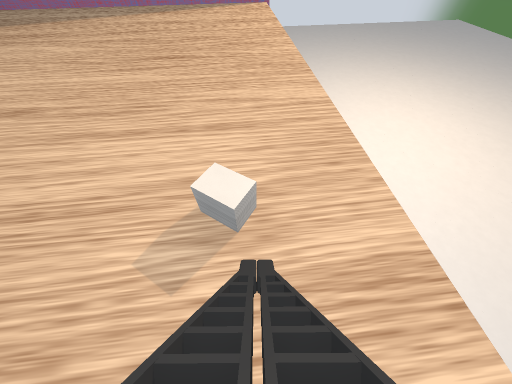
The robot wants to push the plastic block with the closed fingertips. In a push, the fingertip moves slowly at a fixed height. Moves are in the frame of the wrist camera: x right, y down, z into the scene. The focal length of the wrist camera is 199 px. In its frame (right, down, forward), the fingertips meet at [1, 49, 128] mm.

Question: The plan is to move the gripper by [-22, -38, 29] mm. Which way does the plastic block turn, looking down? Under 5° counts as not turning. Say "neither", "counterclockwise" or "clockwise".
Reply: neither

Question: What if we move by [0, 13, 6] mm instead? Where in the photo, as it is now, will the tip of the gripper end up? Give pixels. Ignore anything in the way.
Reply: [256, 283]
